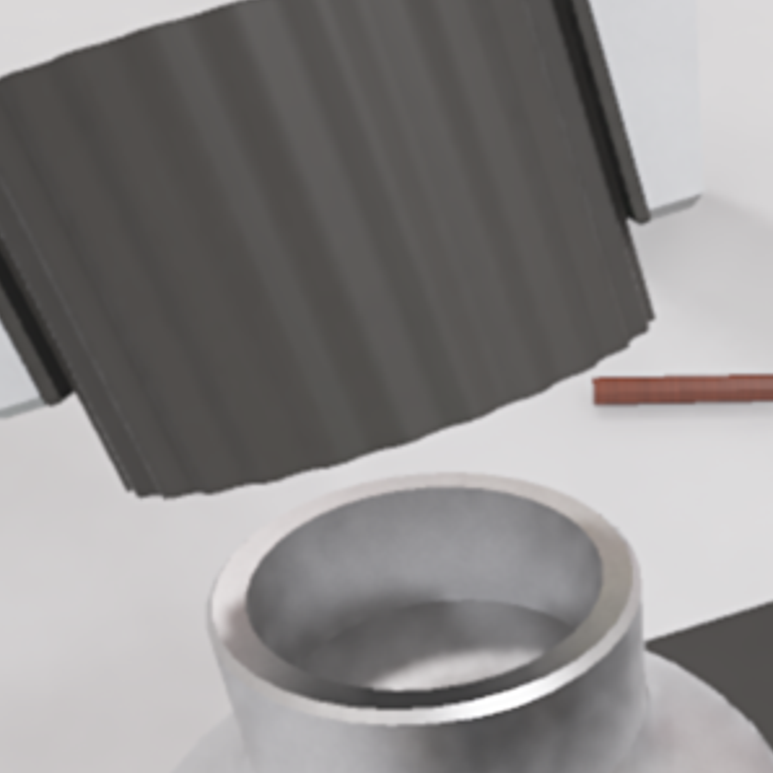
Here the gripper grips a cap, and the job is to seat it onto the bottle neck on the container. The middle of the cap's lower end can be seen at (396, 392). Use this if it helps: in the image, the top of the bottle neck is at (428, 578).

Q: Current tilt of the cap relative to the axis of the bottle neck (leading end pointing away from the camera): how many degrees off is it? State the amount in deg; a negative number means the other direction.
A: -18
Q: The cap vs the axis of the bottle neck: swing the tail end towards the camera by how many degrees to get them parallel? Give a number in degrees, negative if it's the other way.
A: +18
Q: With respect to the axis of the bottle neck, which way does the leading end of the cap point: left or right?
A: right
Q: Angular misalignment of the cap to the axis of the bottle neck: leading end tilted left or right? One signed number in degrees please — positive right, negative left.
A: +12
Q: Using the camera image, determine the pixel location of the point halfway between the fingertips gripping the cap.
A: (360, 302)
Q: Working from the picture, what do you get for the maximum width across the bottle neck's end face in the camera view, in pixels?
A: 422
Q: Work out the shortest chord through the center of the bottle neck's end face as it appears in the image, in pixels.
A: 234
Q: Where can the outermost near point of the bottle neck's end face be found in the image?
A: (450, 706)
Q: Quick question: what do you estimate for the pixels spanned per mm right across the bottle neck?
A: 9.5
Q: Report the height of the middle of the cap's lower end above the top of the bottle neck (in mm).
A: 21.7
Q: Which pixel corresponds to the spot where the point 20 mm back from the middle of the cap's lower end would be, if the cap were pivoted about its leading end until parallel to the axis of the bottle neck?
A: (359, 176)
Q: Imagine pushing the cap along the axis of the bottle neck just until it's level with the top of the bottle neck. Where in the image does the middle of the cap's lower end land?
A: (428, 578)
